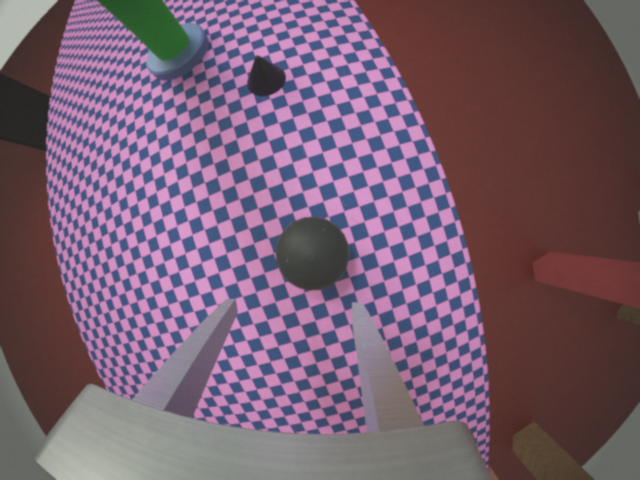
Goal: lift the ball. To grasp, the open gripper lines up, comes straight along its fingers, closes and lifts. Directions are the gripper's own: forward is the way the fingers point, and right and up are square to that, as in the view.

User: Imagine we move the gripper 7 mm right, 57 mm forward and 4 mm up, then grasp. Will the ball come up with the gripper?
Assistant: No.

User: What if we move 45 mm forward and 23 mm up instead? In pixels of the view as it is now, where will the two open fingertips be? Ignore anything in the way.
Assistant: (251, 246) and (347, 247)

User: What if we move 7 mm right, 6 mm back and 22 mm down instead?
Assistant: (250, 341) and (362, 343)

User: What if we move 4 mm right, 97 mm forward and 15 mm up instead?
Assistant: (270, 236) and (346, 236)

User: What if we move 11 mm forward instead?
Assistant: (242, 296) and (350, 299)
